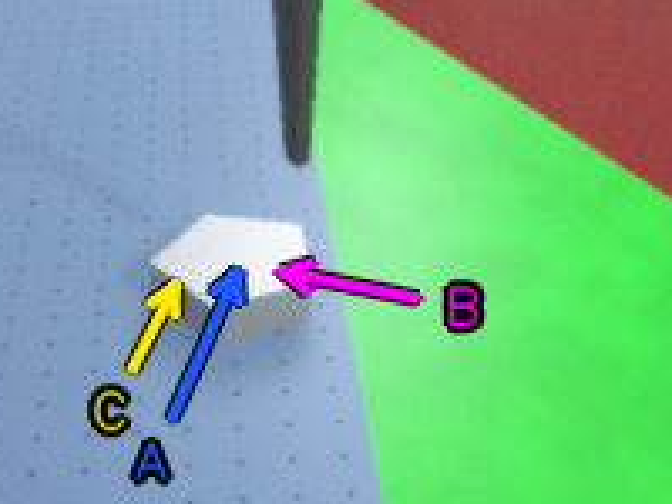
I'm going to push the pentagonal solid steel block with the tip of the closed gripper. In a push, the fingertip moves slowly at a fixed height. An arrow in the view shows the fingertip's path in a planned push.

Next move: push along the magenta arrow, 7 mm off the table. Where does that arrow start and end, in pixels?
From (416, 298) to (282, 271)

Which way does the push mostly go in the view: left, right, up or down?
left

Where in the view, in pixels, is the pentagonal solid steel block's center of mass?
(237, 276)

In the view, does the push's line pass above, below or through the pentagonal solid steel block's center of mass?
Above it

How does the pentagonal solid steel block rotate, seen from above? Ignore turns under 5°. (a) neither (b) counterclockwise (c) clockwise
b
